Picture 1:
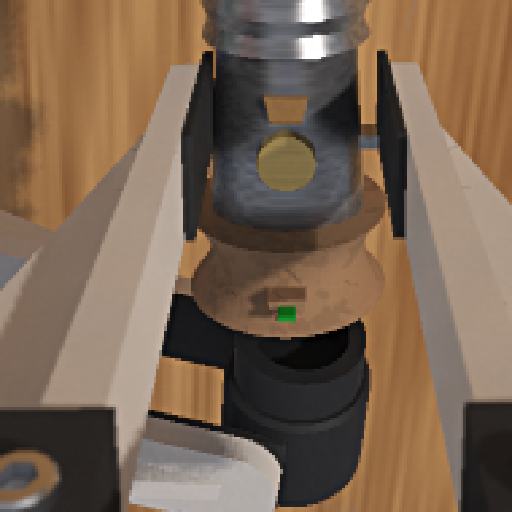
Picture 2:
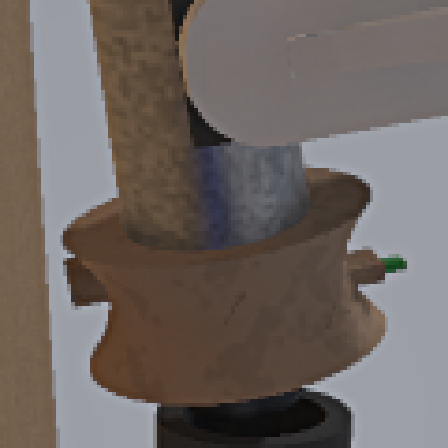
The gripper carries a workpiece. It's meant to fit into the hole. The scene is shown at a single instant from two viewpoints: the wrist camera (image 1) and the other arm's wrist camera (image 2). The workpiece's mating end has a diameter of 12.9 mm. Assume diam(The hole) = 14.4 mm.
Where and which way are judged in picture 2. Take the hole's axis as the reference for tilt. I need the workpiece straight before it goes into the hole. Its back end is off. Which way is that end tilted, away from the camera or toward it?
Toward the camera.

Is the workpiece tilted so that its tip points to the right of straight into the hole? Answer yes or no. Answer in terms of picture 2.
yes

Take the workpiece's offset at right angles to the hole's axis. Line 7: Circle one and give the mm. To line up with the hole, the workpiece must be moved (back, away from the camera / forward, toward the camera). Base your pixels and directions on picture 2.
Back, away from the camera, 2.3 mm

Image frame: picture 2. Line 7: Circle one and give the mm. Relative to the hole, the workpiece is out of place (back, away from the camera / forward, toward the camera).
Forward, toward the camera, 2.3 mm

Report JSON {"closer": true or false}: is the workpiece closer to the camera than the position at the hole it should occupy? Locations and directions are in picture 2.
{"closer": true}

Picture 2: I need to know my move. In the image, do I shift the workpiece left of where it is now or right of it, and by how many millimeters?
Right of it, 0.8 mm
